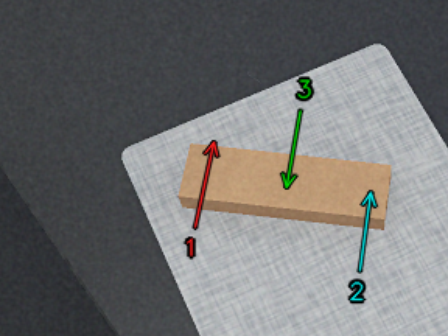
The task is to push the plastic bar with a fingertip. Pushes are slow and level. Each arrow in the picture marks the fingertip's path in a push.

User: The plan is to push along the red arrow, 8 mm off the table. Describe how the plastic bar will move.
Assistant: It slides, and turns clockwise by about 40° (seen from above).

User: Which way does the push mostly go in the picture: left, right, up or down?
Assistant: up

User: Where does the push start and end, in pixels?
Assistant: From [195, 227] to [213, 142]
